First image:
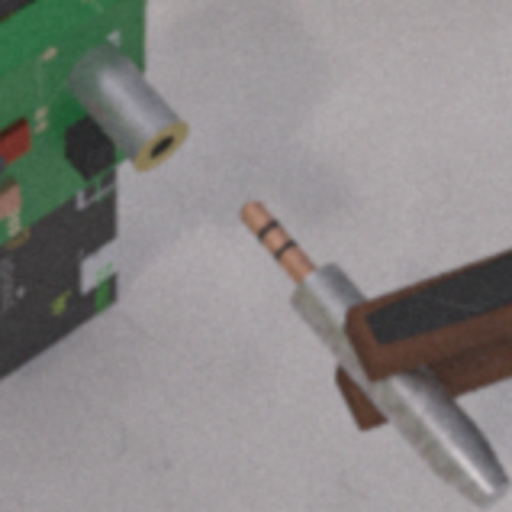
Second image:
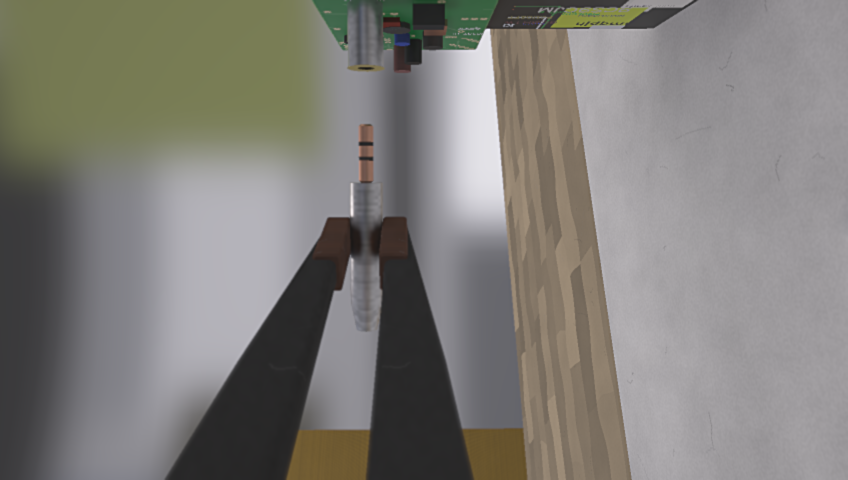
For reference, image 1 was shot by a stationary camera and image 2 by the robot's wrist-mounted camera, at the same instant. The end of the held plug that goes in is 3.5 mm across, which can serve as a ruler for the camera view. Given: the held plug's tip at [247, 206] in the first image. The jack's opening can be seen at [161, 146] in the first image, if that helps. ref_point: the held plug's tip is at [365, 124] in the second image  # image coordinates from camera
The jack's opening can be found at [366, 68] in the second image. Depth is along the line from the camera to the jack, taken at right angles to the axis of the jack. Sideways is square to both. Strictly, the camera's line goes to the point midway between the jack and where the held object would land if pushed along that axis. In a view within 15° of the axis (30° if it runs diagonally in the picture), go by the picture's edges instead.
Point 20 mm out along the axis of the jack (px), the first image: [257, 255]
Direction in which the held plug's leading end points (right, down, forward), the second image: [0.01, -0.99, -0.13]
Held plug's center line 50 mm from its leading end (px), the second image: [366, 327]
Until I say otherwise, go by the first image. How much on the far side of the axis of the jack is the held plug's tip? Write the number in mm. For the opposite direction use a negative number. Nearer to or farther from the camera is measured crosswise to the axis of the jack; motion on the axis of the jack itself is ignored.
1.2
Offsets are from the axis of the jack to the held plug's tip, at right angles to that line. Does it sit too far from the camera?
Yes.
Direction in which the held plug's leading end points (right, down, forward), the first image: [-0.59, -0.72, 0.37]
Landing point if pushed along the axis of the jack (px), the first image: [182, 132]
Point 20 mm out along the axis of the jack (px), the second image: [367, 151]
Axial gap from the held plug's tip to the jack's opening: 13.7 mm
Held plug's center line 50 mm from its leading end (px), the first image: [493, 493]
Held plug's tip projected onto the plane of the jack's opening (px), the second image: [365, 65]
